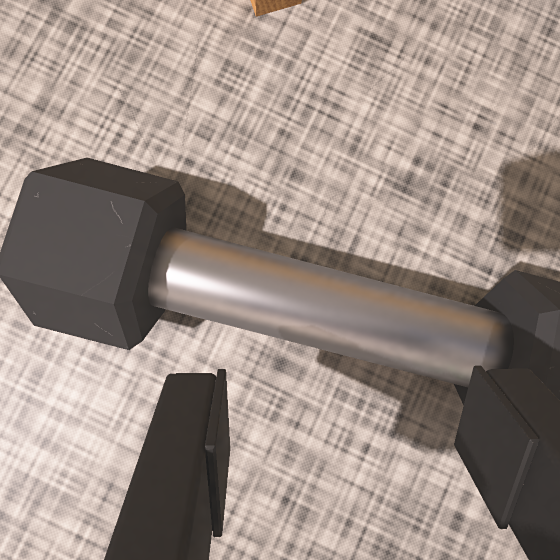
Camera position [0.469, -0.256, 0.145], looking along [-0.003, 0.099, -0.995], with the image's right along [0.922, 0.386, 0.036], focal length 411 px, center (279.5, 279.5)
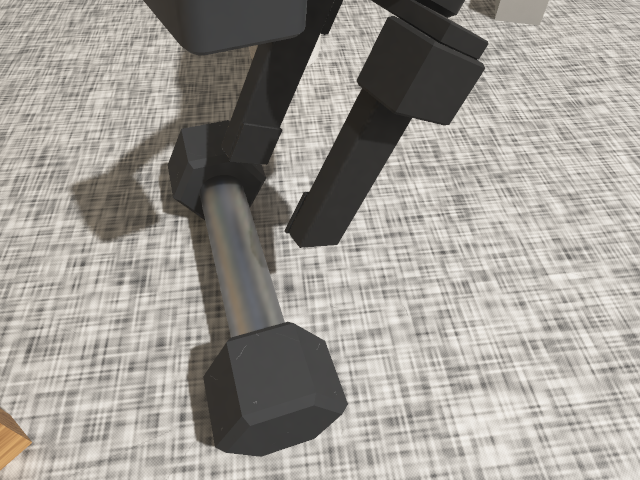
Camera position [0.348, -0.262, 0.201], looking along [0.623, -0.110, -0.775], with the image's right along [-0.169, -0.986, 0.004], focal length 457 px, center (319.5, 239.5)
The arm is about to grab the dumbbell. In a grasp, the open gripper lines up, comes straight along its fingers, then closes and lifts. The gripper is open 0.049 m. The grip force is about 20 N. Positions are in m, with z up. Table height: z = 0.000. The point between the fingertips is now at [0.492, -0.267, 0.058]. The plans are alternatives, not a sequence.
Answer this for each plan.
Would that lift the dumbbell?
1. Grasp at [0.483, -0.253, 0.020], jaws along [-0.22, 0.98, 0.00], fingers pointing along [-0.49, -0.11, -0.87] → Yes
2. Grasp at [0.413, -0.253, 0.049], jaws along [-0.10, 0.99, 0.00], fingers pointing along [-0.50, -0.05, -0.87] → No
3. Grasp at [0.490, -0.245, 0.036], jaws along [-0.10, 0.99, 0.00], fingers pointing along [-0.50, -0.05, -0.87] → No
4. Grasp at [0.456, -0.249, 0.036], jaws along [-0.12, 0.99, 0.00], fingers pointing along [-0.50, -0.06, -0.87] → No
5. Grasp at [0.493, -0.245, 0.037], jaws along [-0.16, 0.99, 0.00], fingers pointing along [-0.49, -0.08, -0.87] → No
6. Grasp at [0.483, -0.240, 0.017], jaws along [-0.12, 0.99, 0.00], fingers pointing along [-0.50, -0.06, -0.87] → Yes
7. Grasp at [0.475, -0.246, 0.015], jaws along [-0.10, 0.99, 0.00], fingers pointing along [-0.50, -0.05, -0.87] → Yes
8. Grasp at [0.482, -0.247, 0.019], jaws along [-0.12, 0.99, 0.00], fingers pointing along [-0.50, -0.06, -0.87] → Yes
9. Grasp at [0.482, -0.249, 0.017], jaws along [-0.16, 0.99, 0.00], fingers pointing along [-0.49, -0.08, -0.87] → Yes
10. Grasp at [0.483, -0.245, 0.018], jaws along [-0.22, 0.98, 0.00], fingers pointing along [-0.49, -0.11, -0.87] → Yes
